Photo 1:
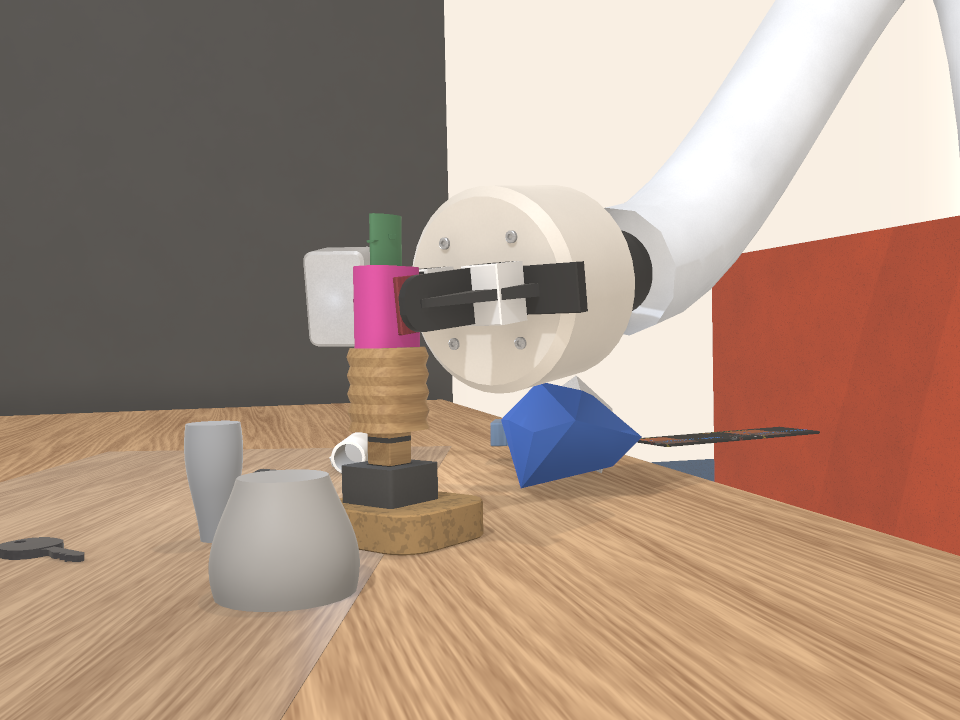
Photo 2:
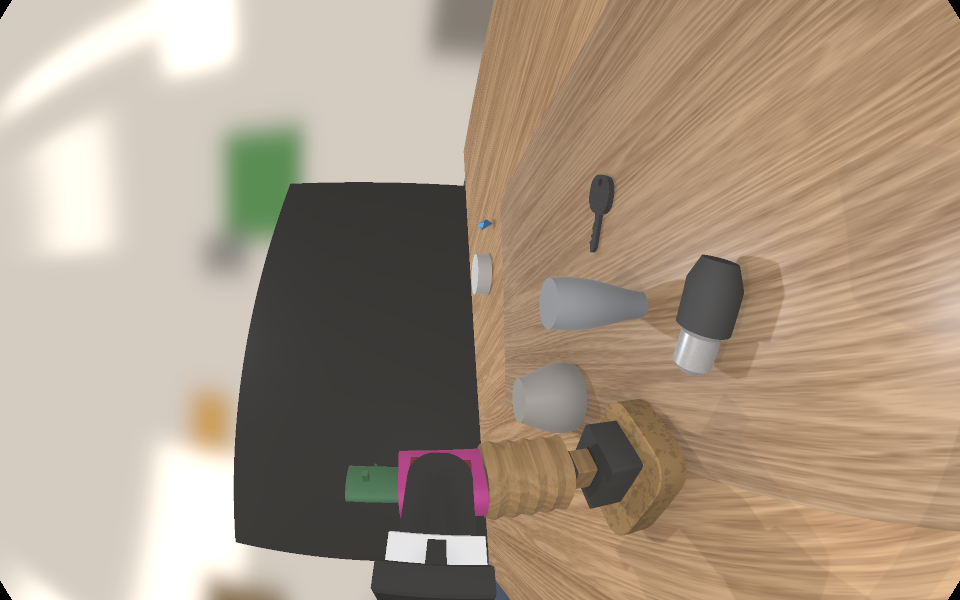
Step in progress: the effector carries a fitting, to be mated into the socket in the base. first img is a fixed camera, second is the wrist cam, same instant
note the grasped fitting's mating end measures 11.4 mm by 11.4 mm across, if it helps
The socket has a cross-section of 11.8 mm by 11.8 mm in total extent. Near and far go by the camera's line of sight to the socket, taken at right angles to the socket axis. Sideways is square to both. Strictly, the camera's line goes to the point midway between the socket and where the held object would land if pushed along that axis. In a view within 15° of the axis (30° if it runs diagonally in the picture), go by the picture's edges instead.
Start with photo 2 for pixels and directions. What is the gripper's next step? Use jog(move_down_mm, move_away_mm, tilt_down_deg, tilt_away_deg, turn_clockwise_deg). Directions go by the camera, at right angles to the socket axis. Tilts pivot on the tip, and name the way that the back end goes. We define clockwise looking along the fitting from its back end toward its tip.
jog(0.0, 0.0, 0, -1, 0)
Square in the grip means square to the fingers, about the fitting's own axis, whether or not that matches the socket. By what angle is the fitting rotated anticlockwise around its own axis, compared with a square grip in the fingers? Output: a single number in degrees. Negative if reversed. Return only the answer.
0.0
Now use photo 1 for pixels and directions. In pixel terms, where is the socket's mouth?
(389, 463)
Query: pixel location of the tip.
(389, 463)
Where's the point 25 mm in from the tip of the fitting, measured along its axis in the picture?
(388, 393)
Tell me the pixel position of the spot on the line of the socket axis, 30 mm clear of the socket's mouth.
(387, 380)
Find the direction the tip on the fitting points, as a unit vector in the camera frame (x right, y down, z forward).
[0.01, 1.00, 0.04]
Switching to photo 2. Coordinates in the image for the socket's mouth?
(589, 467)
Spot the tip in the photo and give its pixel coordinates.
(588, 467)
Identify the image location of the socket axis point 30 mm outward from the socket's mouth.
(514, 477)
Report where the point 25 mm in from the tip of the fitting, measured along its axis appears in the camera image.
(526, 476)
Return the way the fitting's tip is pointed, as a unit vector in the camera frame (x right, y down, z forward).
[0.98, 0.01, 0.17]
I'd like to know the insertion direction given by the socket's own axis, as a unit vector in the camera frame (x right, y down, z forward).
[0.98, 0.02, 0.18]
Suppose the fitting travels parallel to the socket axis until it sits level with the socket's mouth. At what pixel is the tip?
(589, 467)
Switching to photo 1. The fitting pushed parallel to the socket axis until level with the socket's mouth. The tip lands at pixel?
(389, 463)
